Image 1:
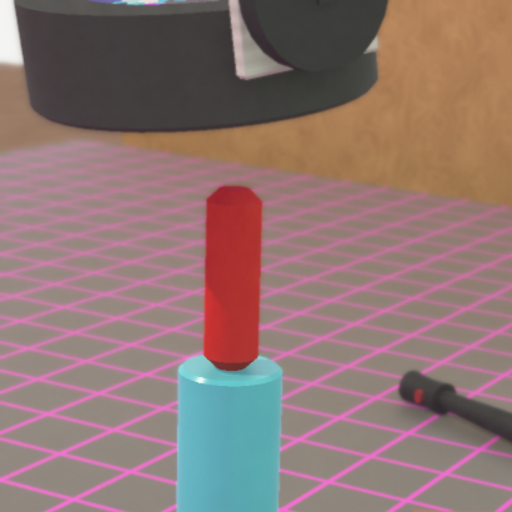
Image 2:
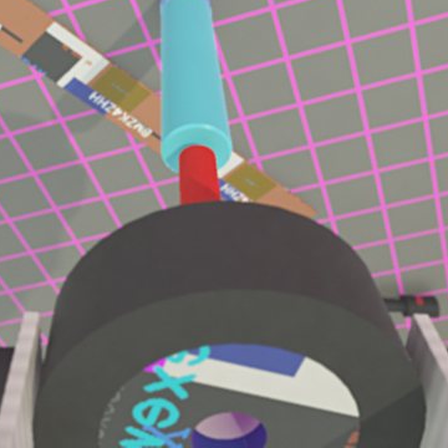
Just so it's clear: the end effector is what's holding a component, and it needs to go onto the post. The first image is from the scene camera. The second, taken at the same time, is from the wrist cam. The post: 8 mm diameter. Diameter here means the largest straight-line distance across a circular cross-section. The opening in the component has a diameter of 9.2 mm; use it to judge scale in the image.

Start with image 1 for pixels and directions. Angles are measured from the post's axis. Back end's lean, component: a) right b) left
b
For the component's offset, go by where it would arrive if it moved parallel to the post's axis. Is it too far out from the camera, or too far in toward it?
Too far in toward the camera, 2.6 mm.
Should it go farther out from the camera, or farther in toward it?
Farther out from the camera, 2.6 mm.
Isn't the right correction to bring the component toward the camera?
No
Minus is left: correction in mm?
4.0 mm
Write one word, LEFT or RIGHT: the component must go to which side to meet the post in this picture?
RIGHT
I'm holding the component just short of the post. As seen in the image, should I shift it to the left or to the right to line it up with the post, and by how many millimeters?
To the right, 4.0 mm
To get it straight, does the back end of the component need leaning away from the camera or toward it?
Away from the camera
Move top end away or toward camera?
away
